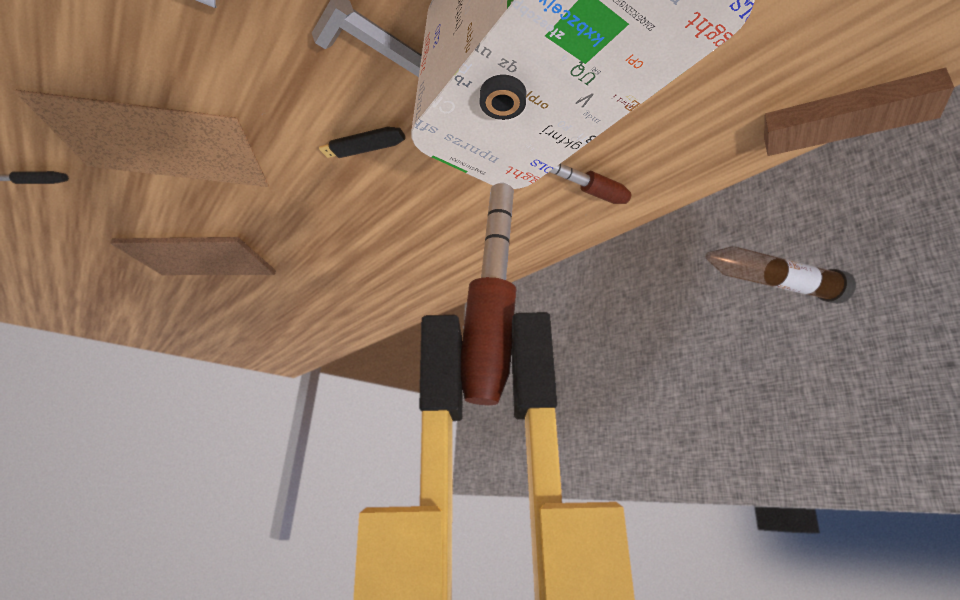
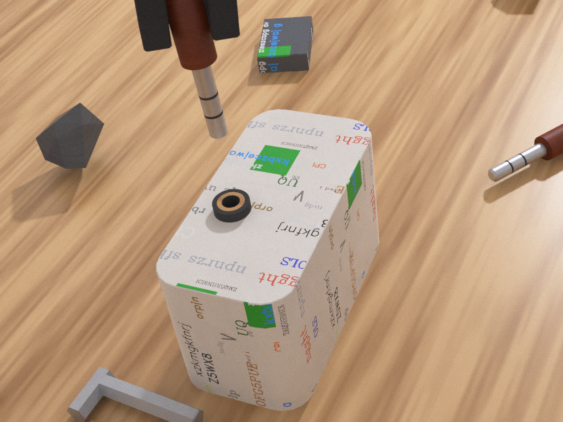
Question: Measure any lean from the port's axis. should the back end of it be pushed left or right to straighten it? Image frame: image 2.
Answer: right

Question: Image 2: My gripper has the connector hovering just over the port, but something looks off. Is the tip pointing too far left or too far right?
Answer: Too far right.

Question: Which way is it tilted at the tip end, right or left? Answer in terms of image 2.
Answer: right

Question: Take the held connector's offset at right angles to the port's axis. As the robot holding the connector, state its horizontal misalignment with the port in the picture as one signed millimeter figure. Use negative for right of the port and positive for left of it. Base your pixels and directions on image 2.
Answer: -1.1 mm
